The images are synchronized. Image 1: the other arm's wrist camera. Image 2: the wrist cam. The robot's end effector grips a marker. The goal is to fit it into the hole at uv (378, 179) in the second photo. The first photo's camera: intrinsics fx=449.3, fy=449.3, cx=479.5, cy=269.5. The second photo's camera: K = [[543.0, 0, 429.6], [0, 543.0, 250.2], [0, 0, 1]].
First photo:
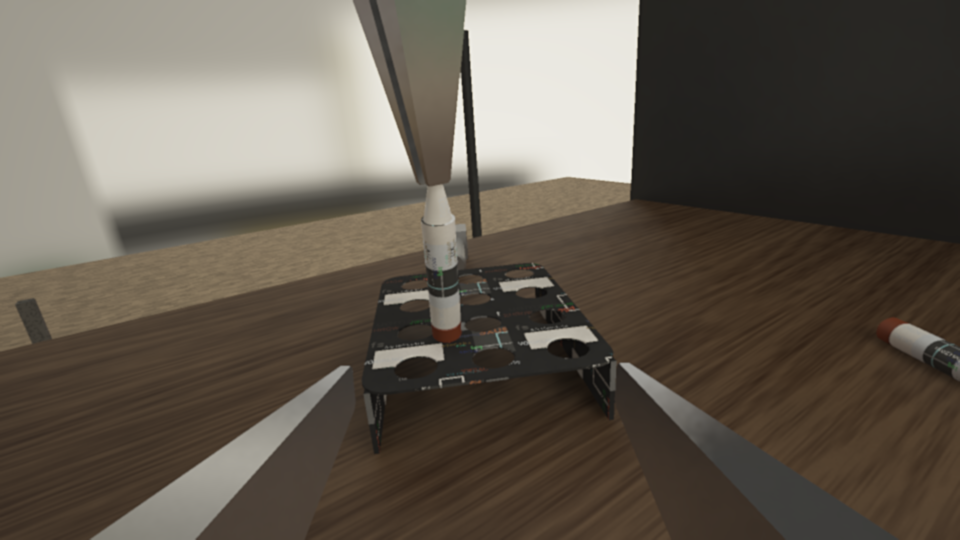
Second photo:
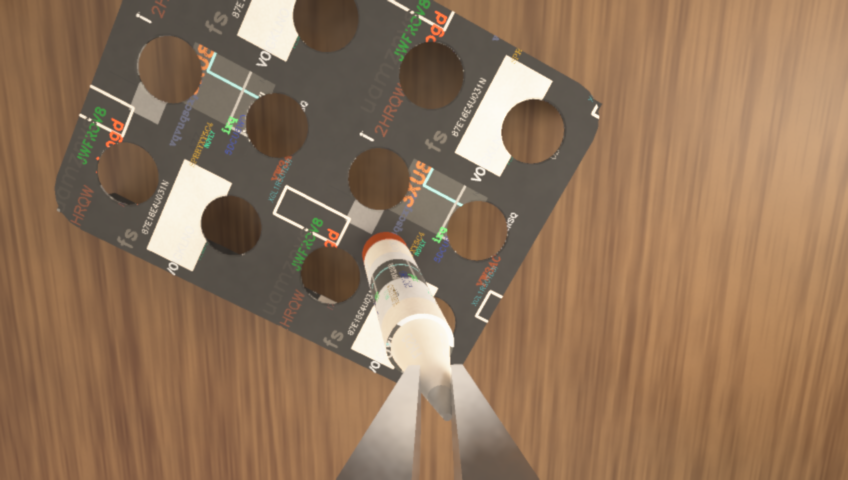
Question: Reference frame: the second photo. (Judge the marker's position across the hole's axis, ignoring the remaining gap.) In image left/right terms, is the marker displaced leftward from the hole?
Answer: No

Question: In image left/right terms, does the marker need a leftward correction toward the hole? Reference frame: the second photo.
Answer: Yes

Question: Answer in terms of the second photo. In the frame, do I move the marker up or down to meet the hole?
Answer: up

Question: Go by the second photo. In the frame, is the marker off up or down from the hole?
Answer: down

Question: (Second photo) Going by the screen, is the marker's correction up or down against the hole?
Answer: The correction is up on the screen.

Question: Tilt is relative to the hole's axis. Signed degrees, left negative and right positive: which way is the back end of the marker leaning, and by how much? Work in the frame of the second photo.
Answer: +11.4°

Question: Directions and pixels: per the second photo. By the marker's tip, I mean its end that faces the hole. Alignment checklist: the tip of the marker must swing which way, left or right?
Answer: right

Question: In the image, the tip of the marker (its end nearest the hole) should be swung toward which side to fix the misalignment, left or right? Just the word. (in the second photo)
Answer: right

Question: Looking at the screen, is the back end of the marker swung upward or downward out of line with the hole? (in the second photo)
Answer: downward

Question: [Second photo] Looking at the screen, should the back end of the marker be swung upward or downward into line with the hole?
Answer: upward

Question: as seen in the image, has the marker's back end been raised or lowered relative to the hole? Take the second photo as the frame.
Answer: it's been lowered.
